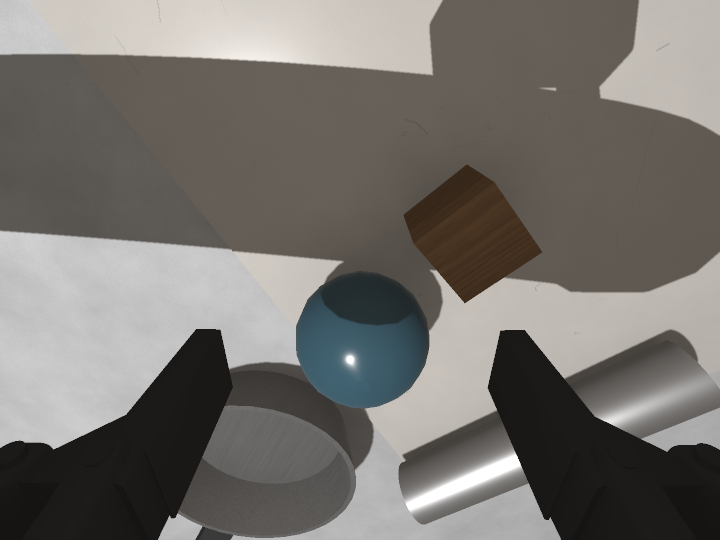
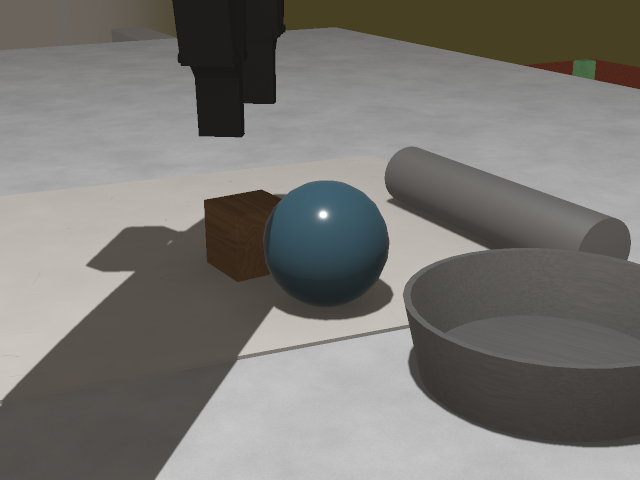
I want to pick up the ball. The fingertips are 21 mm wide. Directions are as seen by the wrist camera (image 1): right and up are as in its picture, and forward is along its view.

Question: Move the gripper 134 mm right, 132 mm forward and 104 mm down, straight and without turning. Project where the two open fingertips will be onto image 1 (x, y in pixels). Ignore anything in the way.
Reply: (502, 463) and (617, 463)

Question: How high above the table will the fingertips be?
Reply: 31 mm

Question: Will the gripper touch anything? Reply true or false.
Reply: true
